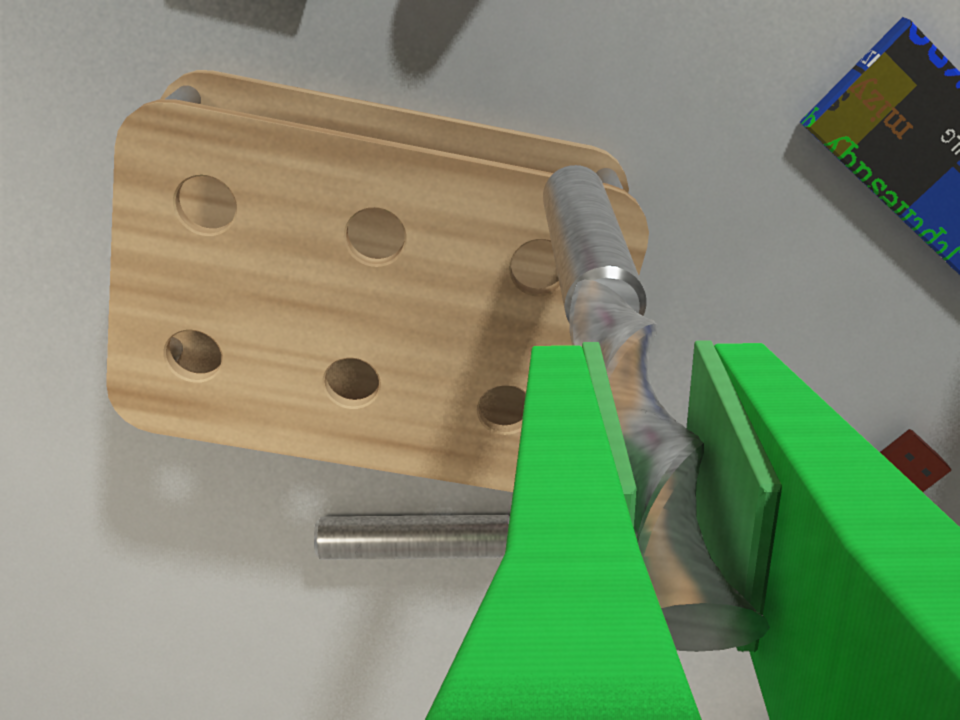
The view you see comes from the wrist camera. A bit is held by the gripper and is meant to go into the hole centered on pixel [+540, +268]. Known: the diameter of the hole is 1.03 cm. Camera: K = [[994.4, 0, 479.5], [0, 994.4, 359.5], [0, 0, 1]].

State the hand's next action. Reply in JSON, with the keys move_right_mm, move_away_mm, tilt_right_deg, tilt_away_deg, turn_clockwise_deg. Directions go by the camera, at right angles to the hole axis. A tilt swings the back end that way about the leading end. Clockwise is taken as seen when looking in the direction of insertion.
{"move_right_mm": -8.1, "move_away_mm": 15.2, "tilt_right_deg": 0, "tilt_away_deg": 0, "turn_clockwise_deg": 0}

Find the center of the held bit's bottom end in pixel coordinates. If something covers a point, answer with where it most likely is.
[573, 193]

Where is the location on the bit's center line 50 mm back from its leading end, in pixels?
[610, 322]

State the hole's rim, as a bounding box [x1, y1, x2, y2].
[511, 240, 568, 294]

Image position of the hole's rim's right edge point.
[568, 261]

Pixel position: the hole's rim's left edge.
[511, 274]

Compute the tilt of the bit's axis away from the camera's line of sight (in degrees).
18°

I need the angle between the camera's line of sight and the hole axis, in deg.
22°

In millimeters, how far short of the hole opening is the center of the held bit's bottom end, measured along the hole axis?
9.4 mm

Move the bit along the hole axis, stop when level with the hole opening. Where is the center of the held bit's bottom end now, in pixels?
[568, 177]
